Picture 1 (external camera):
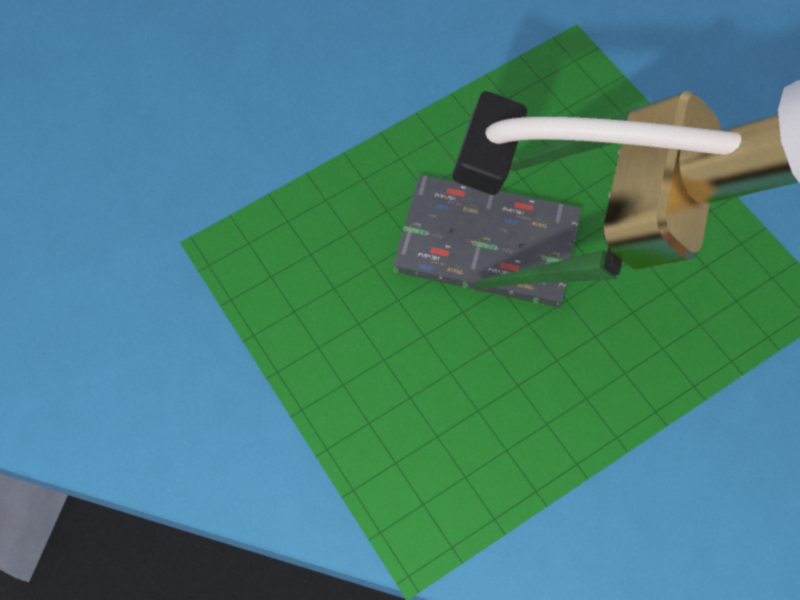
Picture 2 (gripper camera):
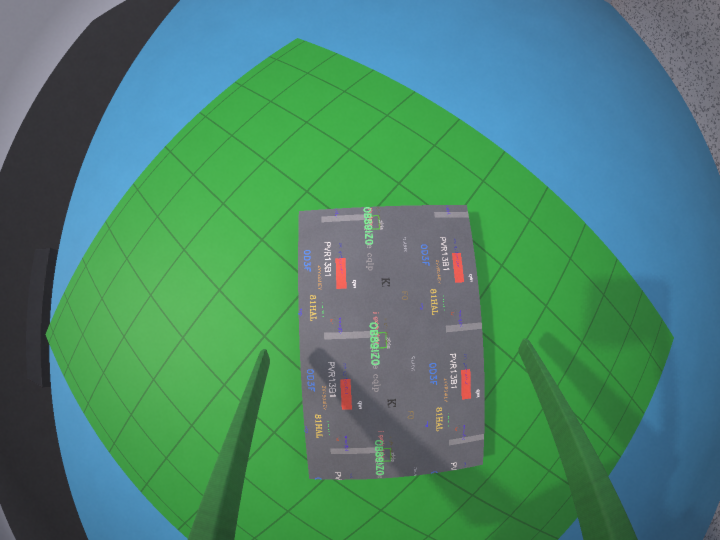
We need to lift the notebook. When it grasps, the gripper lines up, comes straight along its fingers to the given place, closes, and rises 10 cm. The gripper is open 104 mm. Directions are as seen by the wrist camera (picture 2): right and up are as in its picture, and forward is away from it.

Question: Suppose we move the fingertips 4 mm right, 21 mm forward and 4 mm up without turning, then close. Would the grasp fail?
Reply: No

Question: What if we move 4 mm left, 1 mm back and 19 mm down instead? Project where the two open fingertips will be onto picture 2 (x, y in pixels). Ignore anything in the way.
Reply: (260, 396) and (508, 386)

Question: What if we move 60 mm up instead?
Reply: (267, 203) and (521, 201)
